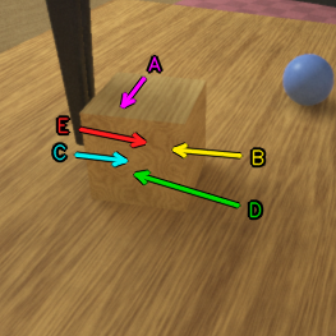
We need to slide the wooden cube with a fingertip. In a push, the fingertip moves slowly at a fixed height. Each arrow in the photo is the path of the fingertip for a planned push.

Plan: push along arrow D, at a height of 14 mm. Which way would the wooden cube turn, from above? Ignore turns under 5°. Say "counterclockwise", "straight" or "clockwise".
clockwise
